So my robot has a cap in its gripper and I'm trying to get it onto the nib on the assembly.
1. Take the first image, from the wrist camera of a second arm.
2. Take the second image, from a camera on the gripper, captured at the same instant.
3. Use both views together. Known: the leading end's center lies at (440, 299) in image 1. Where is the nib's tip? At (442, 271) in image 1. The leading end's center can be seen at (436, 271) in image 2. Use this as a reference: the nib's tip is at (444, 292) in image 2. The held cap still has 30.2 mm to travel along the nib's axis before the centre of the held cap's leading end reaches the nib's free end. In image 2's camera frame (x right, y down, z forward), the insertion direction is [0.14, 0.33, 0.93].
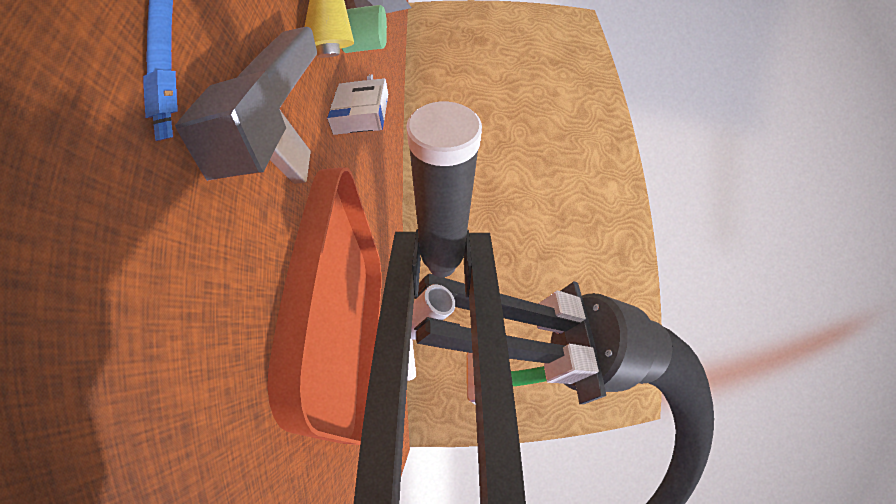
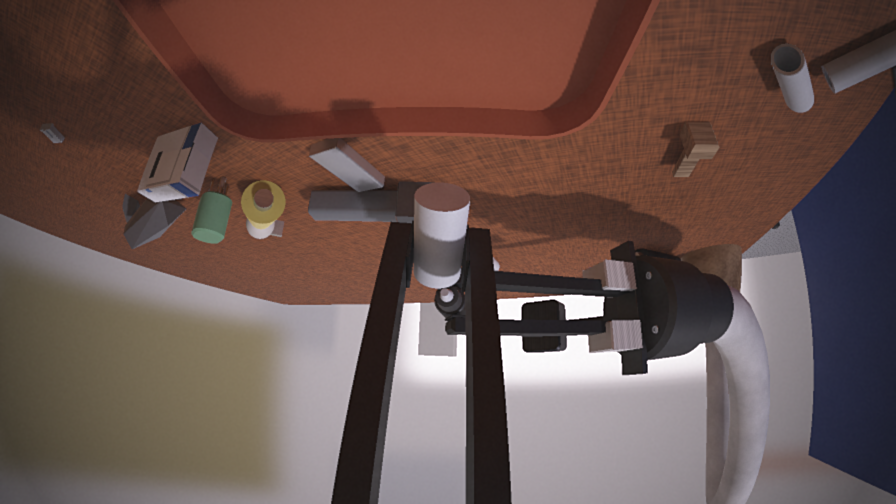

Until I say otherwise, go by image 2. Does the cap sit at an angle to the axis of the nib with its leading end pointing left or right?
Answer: left
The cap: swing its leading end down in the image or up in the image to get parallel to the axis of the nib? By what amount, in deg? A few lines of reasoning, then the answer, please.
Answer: Leading end at (436, 271)
30 mm back along its center line: (442, 200)
If it were straight, that would be at (418, 241)
The difference has a component of 45.9 px up in the image
At about 3.11 px/mm, that's 45.9 / 3.11 = 14.8 mm
Its back end leans asin(14.8 / 30) = 30° that way, so its leading end points down in the image
Final answer: 30° up
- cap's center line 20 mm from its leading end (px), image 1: (421, 316)
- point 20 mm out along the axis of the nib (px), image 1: (441, 288)
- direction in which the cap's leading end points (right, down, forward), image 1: [0.51, -0.54, -0.67]
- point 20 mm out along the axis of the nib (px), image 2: (436, 280)
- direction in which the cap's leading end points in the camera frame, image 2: [-0.07, 0.76, 0.65]
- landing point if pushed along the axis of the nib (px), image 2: (448, 291)
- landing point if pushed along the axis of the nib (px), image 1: (440, 275)
